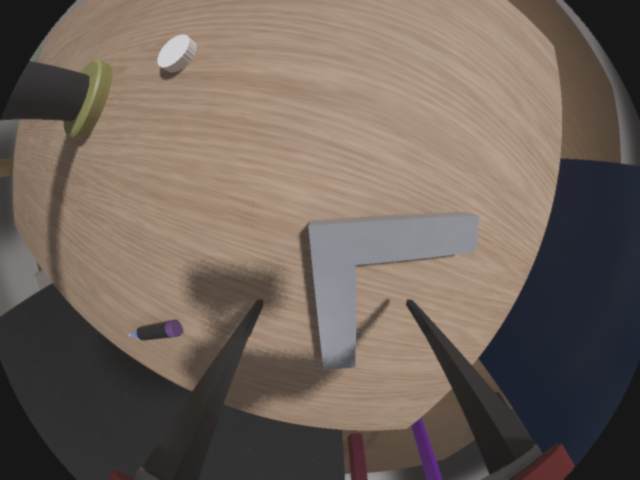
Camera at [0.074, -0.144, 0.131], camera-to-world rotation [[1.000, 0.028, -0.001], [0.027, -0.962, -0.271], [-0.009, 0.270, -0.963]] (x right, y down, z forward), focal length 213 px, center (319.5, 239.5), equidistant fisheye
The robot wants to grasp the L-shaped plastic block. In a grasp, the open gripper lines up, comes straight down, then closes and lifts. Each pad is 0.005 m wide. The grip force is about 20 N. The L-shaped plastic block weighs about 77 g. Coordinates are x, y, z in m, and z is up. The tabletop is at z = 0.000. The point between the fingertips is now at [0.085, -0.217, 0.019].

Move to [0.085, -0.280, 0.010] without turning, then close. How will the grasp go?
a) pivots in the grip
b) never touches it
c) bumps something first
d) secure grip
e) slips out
d
